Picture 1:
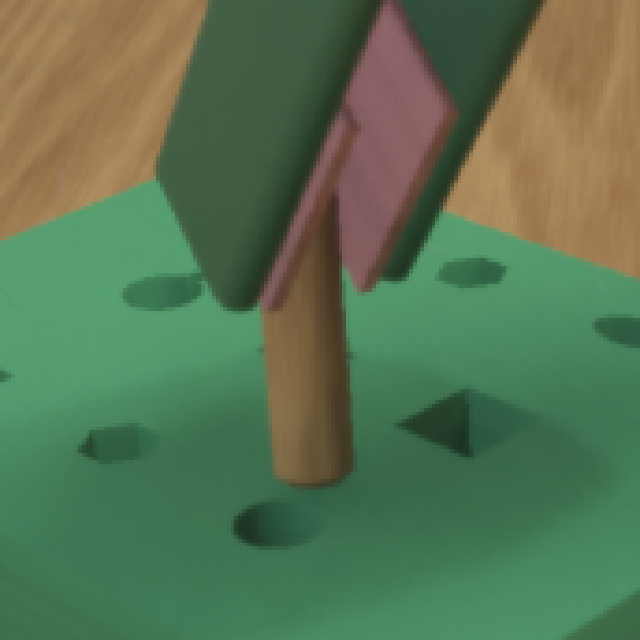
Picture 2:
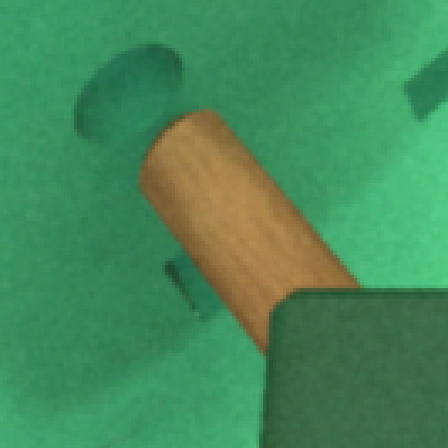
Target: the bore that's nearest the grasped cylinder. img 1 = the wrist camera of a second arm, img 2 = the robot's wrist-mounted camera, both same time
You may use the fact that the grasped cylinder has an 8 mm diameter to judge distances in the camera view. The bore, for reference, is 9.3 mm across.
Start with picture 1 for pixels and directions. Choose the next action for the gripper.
Tilt the grasped cylinder's back end 11° toward the viewer, pivoting on its tip. Move the grasped cylinder 3.8 mm to the left and 4.3 mm toward the viewer. Then guide it straight in.
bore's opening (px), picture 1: (280, 523)
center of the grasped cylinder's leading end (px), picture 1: (315, 478)
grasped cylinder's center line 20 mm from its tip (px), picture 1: (300, 278)
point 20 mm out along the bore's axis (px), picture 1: (262, 336)
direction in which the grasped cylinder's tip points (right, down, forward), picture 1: [0.06, 0.93, 0.36]
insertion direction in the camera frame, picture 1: [0.06, 0.85, 0.53]
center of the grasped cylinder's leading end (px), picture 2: (174, 144)
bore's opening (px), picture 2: (129, 94)
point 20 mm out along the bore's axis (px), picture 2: (241, 305)
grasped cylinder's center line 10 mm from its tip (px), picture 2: (248, 237)
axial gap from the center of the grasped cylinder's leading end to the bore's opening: 2.1 mm
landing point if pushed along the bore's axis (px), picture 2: (163, 124)
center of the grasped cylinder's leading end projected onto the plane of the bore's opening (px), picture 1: (317, 497)
